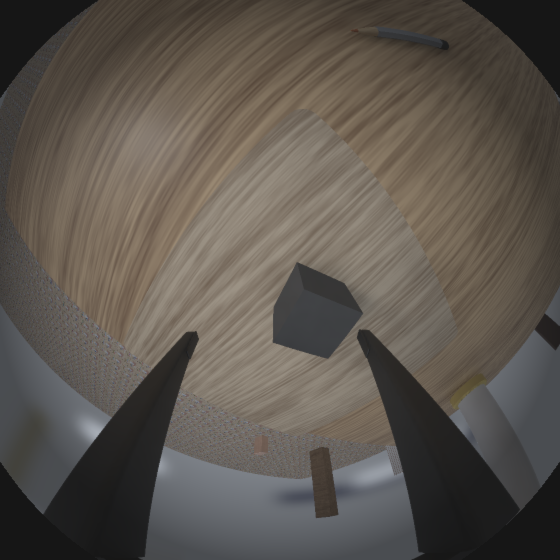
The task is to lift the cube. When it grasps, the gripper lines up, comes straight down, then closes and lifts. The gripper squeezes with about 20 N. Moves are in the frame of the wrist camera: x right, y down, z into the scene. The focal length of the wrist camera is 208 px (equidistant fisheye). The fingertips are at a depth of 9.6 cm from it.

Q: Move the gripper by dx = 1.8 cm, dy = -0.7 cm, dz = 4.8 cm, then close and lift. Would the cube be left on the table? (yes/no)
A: no
